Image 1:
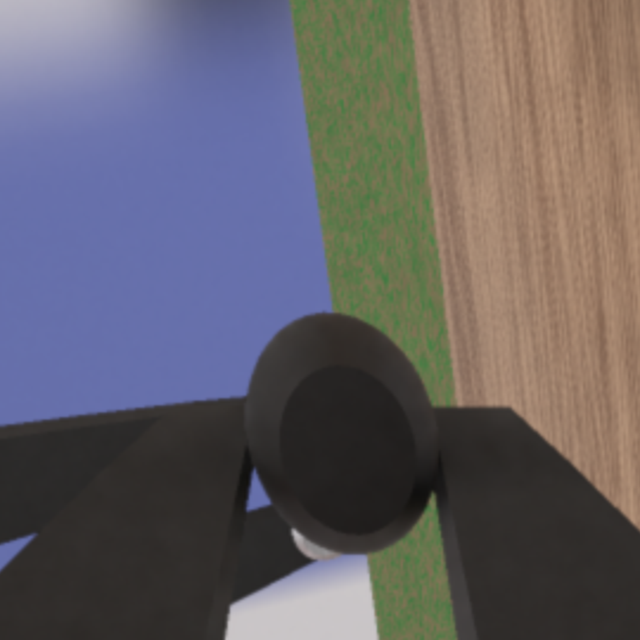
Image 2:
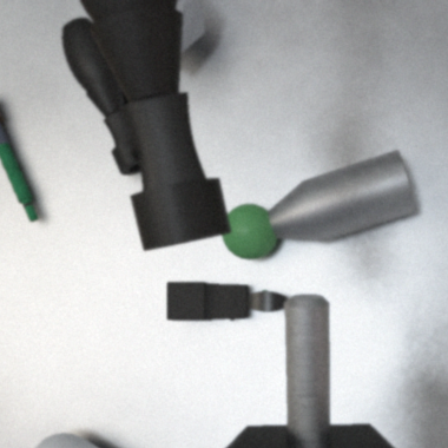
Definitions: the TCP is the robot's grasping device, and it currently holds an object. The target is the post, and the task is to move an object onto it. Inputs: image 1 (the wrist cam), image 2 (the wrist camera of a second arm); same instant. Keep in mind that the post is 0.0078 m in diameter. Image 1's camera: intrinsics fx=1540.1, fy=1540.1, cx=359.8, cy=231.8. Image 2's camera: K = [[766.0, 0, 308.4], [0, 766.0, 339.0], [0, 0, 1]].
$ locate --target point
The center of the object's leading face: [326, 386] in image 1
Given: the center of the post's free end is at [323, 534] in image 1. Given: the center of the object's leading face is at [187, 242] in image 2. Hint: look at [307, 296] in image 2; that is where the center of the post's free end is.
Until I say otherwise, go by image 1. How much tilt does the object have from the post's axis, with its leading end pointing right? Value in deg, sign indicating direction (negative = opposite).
-2

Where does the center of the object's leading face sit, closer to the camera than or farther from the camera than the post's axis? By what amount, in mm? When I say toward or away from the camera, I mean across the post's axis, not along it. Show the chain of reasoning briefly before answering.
Image 1: leading end at [326, 386], post at [323, 534]
Image 2: leading end at [187, 242], post at [307, 296]
Let g be the gap along the axis, d the offset away from image 1's camera, and s the offset to the right in image 1
s ≈ -0.4 mm
In image 1 it looks -17.1 mm out along the axis: 0.37 g + 0.93 d = -17.1
In image 2 it looks 9.7 mm out along the axis: 0.98 g - 0.06 d + 0.18 s = 9.7
Solving: g = 8.6 mm, d = -21.8 mm
So: 21.8 mm closer

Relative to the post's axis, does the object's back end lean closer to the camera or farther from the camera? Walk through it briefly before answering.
If it were straight, the object would be seen about 16° from end-on
It's seen about 4° from end-on
Its back end leans 16 - 4 = 12° closer to the camera, so its leading end points farther from the camera
So: Closer
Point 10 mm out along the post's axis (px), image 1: [322, 566]
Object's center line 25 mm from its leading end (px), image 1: [331, 403]
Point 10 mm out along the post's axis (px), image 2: [306, 237]
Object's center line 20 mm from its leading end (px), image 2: [161, 127]
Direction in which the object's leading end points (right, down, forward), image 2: [0.21, 0.97, 0.14]
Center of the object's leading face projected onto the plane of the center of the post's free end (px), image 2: [190, 291]
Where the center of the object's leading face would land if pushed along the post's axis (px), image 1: [326, 367]
